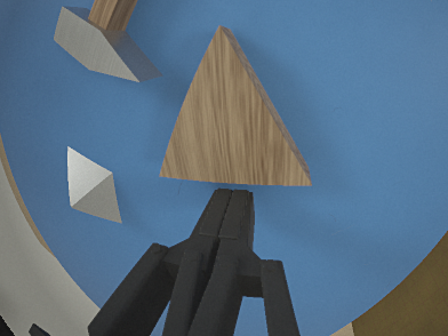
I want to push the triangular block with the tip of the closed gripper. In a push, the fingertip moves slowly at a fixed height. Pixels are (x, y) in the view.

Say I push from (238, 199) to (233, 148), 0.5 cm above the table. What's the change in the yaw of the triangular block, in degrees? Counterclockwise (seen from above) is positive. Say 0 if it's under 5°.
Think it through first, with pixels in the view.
In the view, it goes mostly up.
The center of mass is at (228, 130).
The push's line passes through the center of mass.
Pushing up, through the center of mass, slides it with almost no turn.
Answer: 0
